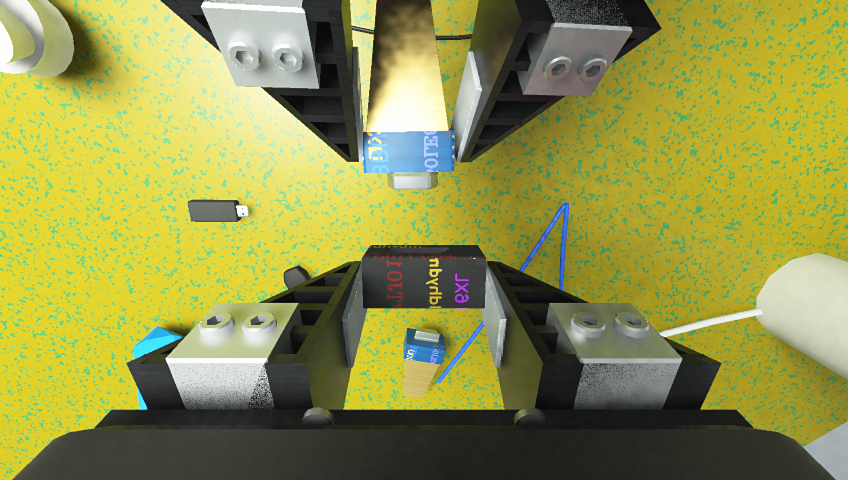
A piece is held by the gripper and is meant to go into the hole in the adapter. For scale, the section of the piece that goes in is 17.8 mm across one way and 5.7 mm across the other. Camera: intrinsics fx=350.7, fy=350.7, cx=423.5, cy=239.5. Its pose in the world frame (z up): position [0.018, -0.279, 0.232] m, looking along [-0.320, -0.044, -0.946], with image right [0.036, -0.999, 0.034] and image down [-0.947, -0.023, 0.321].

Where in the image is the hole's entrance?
[417, 250]
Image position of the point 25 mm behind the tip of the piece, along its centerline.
[409, 112]
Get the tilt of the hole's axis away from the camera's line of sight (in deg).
76.3
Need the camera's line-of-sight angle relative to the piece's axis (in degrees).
79.4
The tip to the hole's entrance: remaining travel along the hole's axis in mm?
18.1 mm
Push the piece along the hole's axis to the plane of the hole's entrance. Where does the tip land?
[412, 238]
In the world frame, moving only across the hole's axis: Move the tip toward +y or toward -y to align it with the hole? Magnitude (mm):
1.6 mm -y
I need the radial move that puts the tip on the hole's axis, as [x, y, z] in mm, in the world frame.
[2.1, -1.6, 17.3]
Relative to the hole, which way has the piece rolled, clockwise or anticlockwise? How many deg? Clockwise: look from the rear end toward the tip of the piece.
3.5° clockwise
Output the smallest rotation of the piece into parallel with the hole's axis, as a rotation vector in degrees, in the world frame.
[0, 7, -2]
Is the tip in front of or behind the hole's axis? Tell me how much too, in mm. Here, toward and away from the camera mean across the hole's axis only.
17.4 mm behind
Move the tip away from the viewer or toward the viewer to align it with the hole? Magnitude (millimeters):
17.4 mm toward
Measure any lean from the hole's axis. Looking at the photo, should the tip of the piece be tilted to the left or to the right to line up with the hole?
To the left.
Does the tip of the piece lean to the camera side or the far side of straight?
It leans to the far side, by 7.0°.
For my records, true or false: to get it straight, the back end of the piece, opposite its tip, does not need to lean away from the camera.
False
